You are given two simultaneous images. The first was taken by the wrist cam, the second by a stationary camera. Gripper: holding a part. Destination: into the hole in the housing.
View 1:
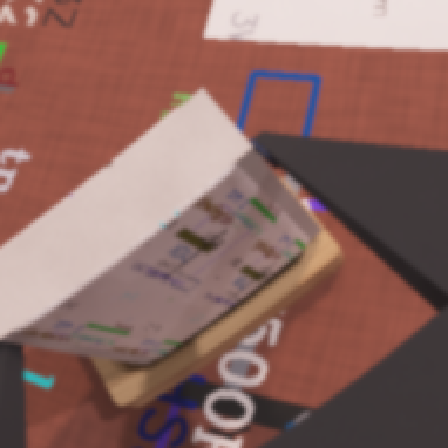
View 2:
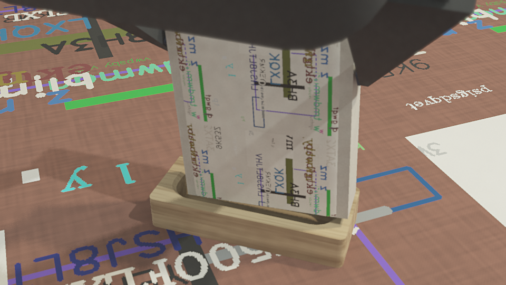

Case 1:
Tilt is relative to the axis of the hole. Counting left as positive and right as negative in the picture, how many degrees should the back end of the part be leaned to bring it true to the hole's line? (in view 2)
-3°
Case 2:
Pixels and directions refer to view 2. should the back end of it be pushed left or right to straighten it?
right
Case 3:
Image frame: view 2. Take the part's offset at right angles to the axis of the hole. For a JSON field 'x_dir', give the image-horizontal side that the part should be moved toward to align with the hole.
left
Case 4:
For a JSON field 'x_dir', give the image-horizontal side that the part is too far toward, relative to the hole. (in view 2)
right
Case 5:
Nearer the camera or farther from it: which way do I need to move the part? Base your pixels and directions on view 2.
Farther from it.
